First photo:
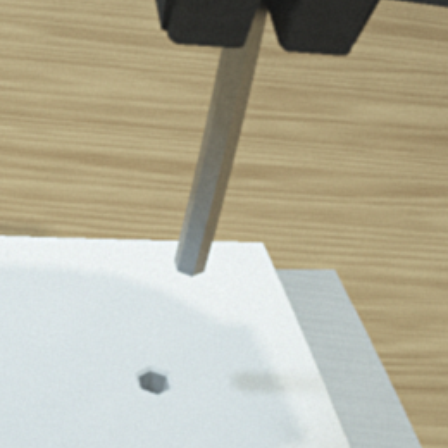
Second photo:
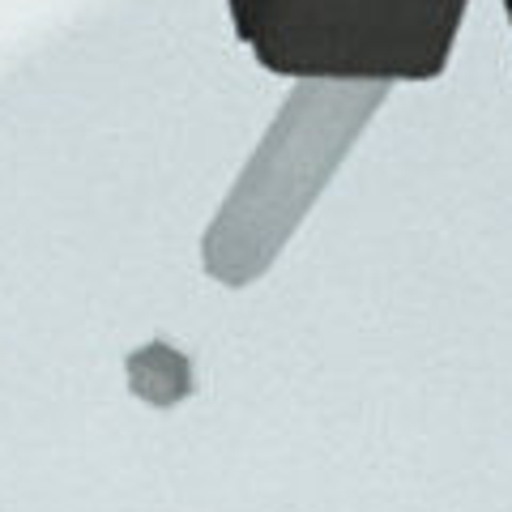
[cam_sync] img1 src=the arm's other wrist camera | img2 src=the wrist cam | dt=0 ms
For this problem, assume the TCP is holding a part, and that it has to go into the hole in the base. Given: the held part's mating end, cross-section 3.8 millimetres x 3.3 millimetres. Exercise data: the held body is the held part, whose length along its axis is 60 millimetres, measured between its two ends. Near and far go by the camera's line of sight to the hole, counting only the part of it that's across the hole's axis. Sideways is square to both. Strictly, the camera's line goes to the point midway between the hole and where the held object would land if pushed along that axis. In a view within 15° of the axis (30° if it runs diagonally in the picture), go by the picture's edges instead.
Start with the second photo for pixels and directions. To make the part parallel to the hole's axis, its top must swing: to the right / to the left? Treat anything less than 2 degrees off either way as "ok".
ok
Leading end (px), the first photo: (188, 268)
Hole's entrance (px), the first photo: (154, 380)
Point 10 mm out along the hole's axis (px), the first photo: (171, 318)
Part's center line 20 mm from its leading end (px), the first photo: (226, 111)
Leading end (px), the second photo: (231, 258)
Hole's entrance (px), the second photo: (160, 370)
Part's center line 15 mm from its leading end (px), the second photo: (317, 125)
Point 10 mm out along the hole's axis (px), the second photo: (205, 308)
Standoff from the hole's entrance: 17.2 mm
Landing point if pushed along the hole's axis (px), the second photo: (151, 372)
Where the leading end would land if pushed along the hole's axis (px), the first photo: (158, 379)
